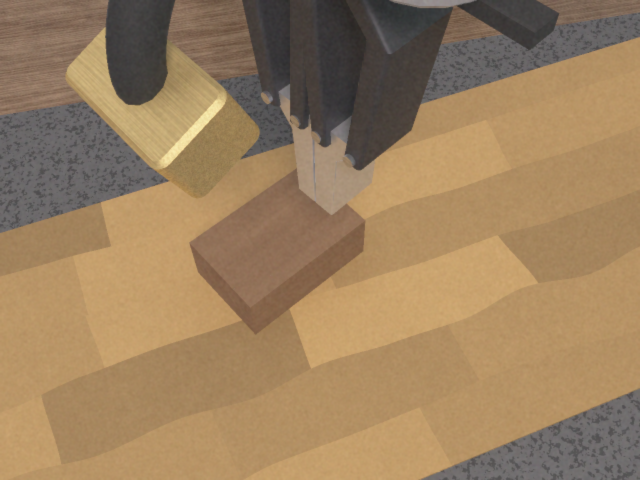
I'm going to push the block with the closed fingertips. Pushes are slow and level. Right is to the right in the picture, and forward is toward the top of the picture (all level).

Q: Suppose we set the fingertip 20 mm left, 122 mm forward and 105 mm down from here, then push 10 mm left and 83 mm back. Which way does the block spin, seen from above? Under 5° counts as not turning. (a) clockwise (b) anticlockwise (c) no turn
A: a
